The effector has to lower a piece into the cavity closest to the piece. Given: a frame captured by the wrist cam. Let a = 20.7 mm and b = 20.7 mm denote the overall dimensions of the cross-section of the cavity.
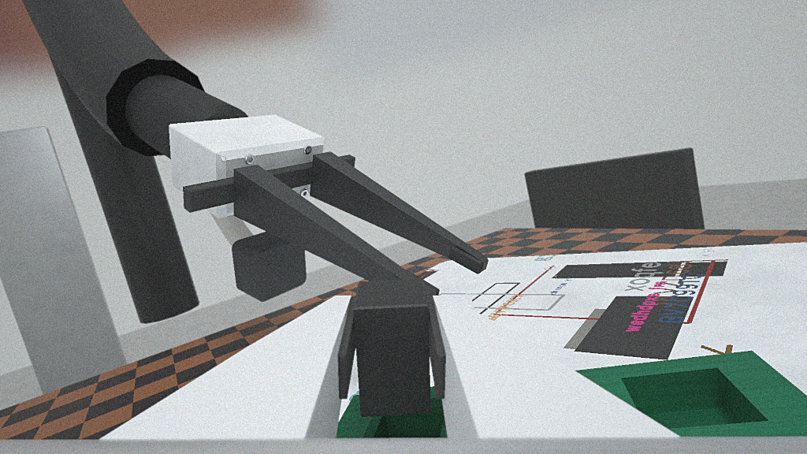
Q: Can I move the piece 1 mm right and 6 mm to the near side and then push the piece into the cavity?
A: Not yet. Swing the piece's rear end 10° left and 8° to the far side, pivoting on its leading end. Twist it 13° clockwise, as seen from its rear end. Then make that move, and guide it straight in.
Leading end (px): (395, 395)
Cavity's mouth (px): (406, 422)
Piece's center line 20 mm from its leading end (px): (392, 335)
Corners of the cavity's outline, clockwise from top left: (382, 406), (444, 400), (436, 442), (364, 448)
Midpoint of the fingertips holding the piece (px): (392, 312)
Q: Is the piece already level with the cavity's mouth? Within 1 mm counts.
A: No
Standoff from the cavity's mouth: 6 mm
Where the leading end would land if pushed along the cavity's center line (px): (400, 413)
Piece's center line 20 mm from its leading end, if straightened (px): (380, 334)
